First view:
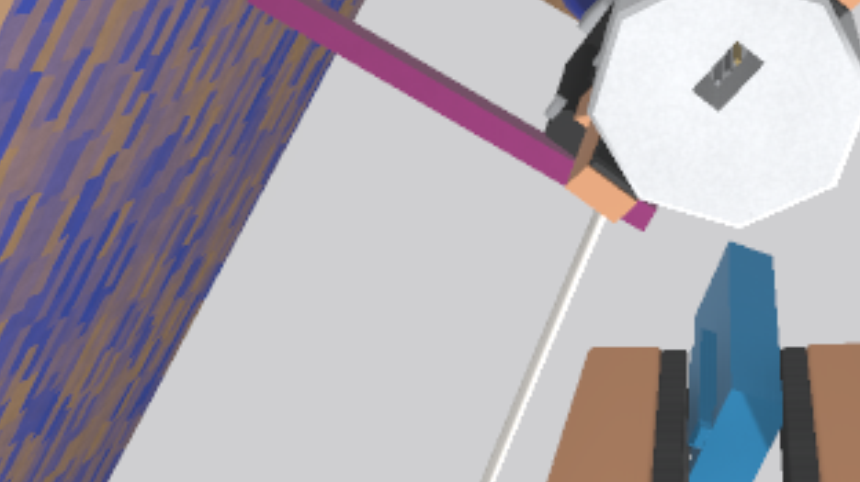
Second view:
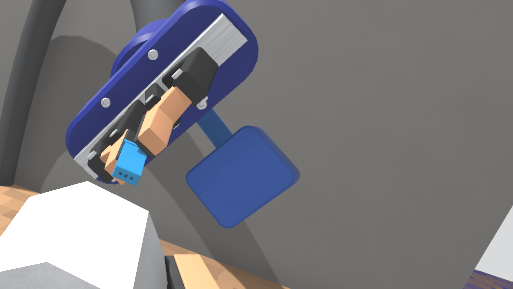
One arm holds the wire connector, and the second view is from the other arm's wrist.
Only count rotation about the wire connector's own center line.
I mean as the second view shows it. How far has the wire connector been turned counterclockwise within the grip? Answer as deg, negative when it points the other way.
22.4

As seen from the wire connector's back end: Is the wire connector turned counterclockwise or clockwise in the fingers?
Clockwise

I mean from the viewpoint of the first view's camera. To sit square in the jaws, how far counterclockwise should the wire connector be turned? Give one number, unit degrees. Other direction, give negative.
22.4
